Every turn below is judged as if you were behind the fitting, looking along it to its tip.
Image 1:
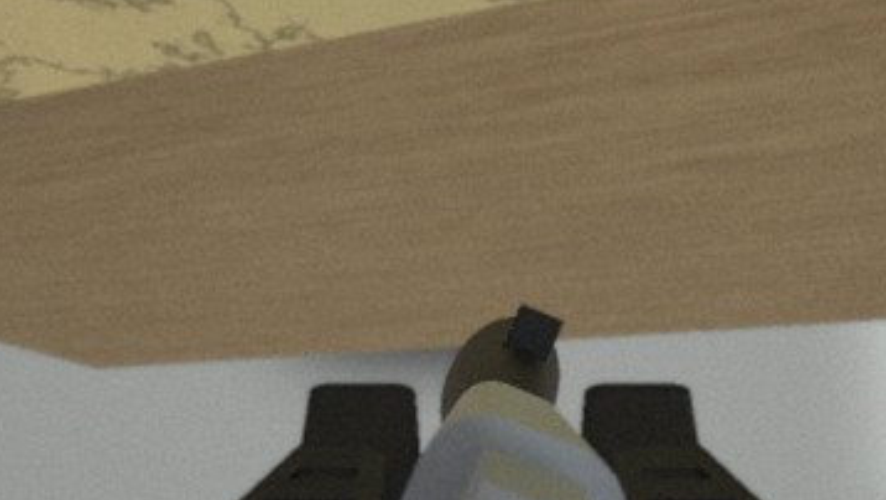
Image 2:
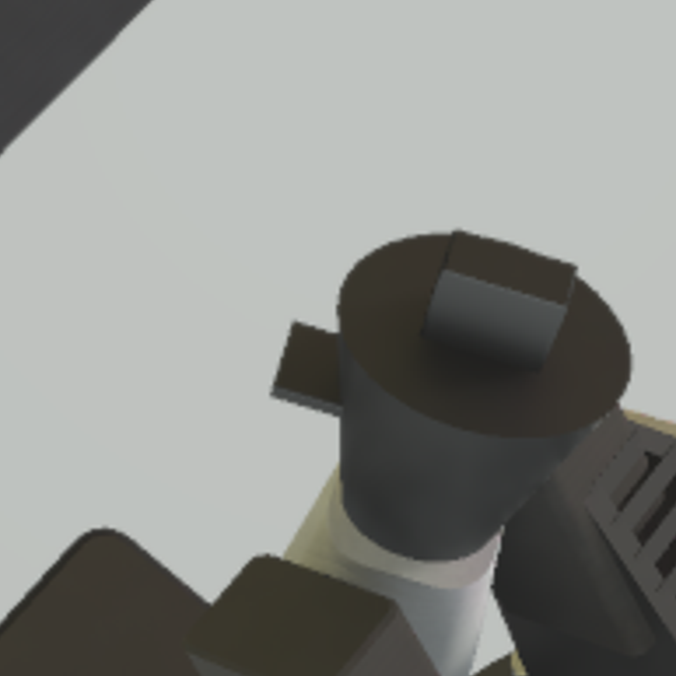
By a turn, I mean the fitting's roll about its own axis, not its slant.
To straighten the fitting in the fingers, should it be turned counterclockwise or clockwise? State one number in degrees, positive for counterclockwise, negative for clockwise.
22.6

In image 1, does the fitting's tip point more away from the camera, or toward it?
away
